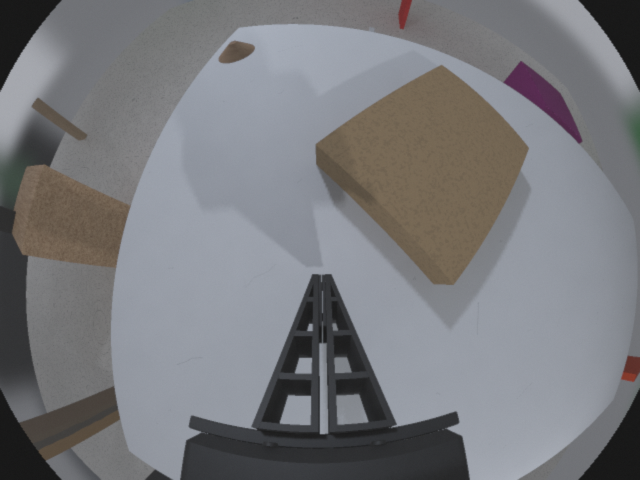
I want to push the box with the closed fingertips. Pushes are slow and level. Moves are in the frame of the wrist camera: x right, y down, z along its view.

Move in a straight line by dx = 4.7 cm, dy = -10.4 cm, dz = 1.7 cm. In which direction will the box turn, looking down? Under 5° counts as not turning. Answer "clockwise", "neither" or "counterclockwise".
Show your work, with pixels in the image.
The push goes from (321, 284) to (386, 131).
In the image, it goes mostly up.
The center of mass is at (448, 148).
The push's line passes left of the center of mass.
Pushing up, left of the center of mass, turns it clockwise.
Answer: clockwise

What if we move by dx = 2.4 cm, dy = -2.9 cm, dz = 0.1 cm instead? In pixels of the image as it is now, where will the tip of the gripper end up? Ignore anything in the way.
(363, 233)

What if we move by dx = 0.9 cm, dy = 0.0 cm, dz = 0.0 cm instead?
(337, 284)

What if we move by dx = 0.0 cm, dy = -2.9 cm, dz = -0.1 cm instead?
(322, 233)

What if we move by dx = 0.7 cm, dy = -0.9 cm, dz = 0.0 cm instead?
(334, 268)

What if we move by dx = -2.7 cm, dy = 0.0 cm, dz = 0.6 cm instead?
(277, 282)

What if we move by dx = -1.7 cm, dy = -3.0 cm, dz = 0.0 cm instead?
(291, 232)
